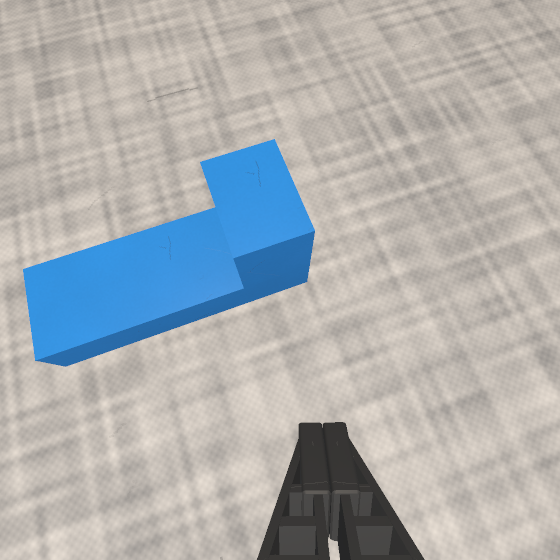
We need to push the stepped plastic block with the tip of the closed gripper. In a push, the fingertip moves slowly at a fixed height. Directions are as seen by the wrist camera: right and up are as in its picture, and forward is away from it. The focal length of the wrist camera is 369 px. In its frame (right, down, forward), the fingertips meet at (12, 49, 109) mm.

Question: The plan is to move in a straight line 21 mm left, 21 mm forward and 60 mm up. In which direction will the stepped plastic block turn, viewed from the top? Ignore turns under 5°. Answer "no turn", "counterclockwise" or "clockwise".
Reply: counterclockwise

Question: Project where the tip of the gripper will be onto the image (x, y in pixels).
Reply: (256, 248)

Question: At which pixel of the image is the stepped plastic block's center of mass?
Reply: (194, 261)
